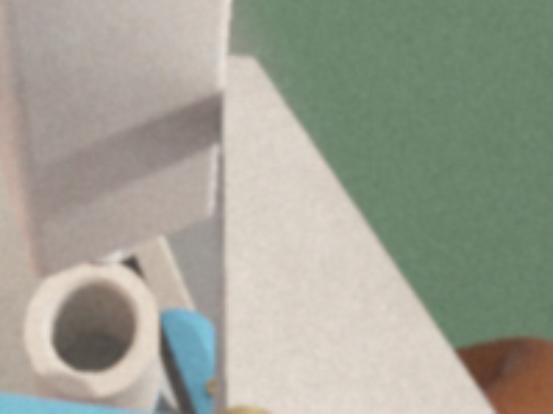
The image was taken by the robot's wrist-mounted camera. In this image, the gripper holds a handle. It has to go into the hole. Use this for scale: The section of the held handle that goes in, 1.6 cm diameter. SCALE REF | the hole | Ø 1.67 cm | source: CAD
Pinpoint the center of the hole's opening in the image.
(92, 324)

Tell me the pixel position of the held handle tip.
(100, 222)

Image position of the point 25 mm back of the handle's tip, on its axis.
(96, 152)

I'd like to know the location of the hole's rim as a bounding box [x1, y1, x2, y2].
[48, 281, 136, 371]

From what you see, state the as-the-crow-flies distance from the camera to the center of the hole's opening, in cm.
19.8 cm

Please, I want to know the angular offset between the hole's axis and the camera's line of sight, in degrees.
25

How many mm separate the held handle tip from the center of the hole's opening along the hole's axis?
28.0 mm

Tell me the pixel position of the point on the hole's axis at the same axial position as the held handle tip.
(84, 248)

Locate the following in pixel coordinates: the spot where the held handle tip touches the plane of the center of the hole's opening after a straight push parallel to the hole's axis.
(105, 300)

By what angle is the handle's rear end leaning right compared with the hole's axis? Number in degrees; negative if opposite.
0

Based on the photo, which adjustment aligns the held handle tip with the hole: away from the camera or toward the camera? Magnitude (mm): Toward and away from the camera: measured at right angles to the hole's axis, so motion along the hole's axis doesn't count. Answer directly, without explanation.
4.2 mm toward

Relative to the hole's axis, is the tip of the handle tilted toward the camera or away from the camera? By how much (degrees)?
6° away

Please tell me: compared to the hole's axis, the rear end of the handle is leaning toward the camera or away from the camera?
toward

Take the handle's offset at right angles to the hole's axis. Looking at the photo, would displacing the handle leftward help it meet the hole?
Yes
